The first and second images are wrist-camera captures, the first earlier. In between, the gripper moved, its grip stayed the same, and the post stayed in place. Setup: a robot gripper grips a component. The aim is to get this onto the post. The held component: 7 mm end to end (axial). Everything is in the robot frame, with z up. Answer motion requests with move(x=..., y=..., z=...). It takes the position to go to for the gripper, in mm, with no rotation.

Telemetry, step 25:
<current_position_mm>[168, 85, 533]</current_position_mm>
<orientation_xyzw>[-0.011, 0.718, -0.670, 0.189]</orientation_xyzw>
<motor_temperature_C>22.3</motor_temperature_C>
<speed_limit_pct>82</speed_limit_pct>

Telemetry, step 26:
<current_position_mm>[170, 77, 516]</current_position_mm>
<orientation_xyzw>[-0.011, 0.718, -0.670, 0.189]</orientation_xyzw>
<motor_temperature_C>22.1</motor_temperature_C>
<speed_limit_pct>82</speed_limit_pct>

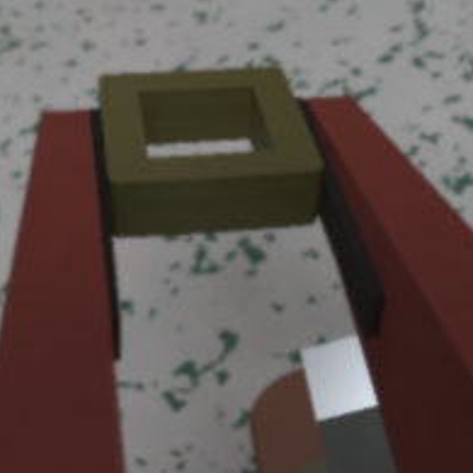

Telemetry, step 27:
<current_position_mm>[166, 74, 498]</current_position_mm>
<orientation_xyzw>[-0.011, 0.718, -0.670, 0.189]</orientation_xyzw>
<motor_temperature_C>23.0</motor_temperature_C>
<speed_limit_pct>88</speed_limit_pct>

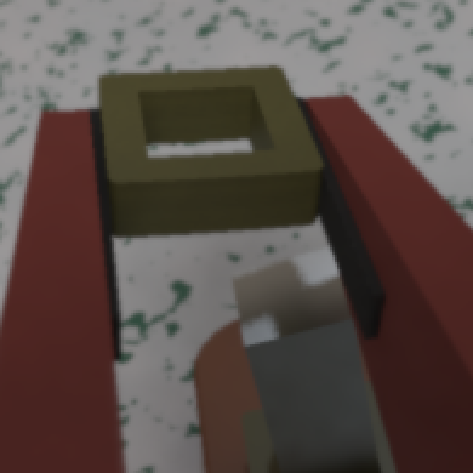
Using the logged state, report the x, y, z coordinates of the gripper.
[166, 74, 498]
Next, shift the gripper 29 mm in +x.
move(x=195, y=74, z=498)
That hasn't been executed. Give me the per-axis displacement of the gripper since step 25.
[-2, -11, -35]
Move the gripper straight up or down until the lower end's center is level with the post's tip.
move(x=166, y=74, z=482)
